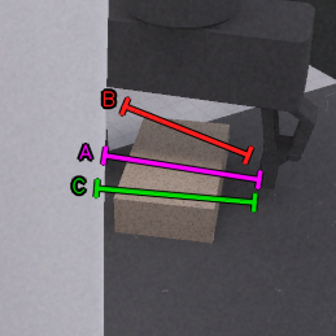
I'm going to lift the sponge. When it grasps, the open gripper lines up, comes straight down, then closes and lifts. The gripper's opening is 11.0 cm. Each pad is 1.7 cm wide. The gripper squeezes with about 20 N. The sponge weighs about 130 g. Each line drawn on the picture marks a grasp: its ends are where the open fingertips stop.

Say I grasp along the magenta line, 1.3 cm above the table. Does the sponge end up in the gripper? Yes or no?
Yes
